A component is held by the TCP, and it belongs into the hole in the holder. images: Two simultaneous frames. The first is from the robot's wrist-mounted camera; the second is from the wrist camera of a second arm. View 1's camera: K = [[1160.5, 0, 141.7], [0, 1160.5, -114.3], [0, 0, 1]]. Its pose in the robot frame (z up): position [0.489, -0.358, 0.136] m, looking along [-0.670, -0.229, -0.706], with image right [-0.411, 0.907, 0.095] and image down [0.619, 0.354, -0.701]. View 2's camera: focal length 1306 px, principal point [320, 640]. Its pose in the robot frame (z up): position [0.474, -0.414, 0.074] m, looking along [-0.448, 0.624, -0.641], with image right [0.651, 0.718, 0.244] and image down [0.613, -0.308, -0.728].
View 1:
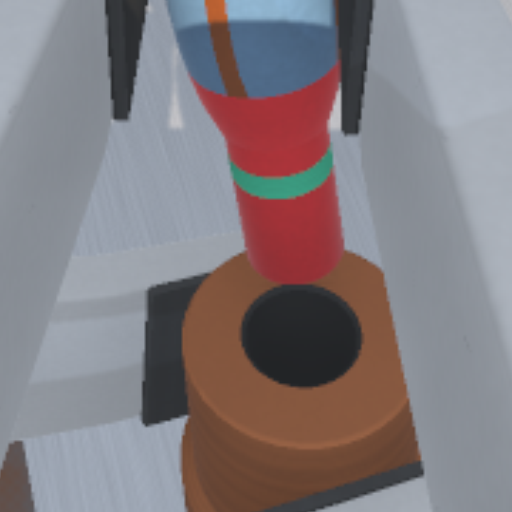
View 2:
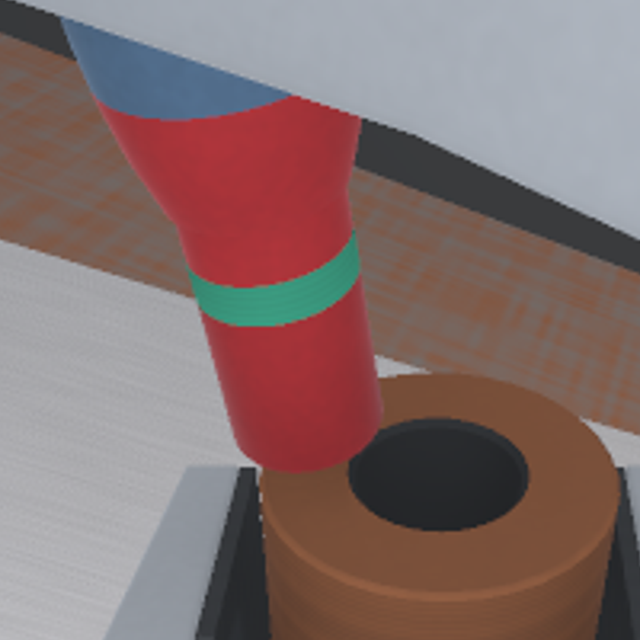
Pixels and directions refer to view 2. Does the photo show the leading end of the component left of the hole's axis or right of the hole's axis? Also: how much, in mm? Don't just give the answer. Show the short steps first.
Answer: Tip at [308, 424], hole at [438, 472]
Gap along the axis ≈ 0.8 mm
Pushed straight in, it lands at [309, 434]
Its miss has a component of 128.7 px left
Scale that way ≈ 15.64 px/mm
Offset = 128.7 / 15.64 = 8.2 mm
Final answer: Left, 8.2 mm

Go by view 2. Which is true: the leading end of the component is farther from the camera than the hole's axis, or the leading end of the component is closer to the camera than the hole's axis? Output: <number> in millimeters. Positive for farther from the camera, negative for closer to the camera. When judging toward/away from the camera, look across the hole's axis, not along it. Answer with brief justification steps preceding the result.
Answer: View 2: tip at [308, 424], hole at [438, 472]
View 1: tip at [295, 249], hole at [300, 333]
Let g be the gap along the axis, d the offset away from view 2's camera, and s the offset to the right in view 2
s ≈ -8.2 mm
In view 2 it looks 2.8 mm out along the axis: 0.78 g + 0.62 d + 0.04 s = 2.8
In view 1 it looks -0.3 mm across the axis (right is positive): 0.88 d + 0.47 s = -0.3
Solving: g = 0.8 mm, d = 4.0 mm
Final answer: 4.0

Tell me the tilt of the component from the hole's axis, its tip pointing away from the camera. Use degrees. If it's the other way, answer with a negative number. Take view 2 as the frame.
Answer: 3

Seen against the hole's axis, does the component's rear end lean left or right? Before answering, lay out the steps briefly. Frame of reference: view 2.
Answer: Tip at [308, 424]
20 mm back along its center line: [245, 133]
If it were straight, that would be at [295, 121]
The difference has a component of 49.5 px left
At about 18.61 px/mm, that's 49.5 / 18.61 = 2.7 mm
Its rear end leans asin(2.7 / 20) = 8° that way, so its tip points right
Final answer: Left
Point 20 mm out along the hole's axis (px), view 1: [297, 184]
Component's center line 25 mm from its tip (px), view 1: [262, 45]
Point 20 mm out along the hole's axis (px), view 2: [451, 167]
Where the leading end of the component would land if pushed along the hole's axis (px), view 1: [295, 255]

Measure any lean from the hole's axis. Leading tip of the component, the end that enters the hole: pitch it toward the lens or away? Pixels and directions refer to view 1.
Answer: Away

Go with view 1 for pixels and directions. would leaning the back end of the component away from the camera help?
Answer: no
